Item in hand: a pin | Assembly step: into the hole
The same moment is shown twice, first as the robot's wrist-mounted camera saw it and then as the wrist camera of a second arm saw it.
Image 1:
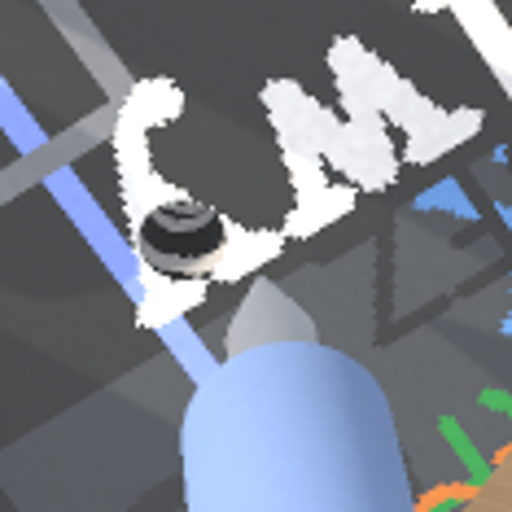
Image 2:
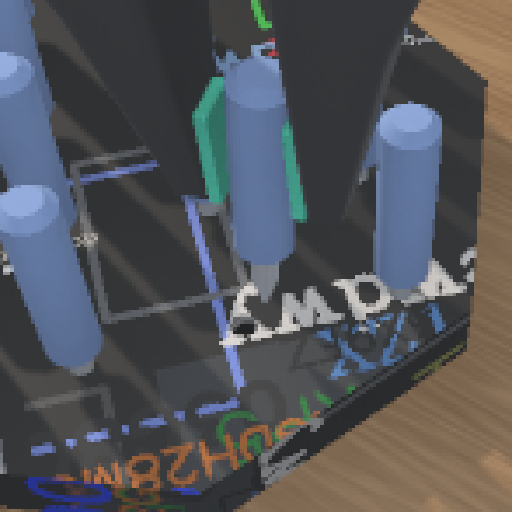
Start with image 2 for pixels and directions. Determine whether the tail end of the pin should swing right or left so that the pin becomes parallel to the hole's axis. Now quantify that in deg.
left, 3°
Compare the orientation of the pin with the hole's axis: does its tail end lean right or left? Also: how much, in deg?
right, 3°
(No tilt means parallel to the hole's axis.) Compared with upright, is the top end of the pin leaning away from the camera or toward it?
toward
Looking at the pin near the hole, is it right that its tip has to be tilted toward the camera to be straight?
Yes
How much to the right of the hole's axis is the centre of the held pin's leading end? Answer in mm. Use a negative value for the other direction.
4.6
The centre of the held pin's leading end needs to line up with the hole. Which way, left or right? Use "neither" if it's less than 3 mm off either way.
left
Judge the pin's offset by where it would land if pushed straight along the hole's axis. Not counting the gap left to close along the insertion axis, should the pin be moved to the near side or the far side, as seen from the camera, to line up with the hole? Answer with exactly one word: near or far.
far
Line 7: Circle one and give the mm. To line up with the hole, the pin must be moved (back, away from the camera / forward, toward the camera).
Back, away from the camera, 1.0 mm
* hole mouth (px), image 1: (182,240)
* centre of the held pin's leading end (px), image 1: (261,282)
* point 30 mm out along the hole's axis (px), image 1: (175,486)
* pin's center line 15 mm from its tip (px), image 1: (282,406)
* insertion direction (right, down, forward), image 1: [-0.04, -0.38, 0.92]
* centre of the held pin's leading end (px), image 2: (265,301)
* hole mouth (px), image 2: (243,325)
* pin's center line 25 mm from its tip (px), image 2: (263,215)
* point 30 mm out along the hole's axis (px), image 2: (230,224)
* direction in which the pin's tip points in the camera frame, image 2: [-0.03, 0.52, 0.85]
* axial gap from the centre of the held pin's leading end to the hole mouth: 8.4 mm
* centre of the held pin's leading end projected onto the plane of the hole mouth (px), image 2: (268,327)
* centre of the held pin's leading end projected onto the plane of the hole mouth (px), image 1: (259,223)
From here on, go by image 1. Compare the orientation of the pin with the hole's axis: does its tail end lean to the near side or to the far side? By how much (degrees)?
far side, 1°
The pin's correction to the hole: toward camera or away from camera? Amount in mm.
Away from camera, 1.1 mm.
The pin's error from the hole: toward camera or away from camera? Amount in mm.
Toward camera, 1.1 mm.
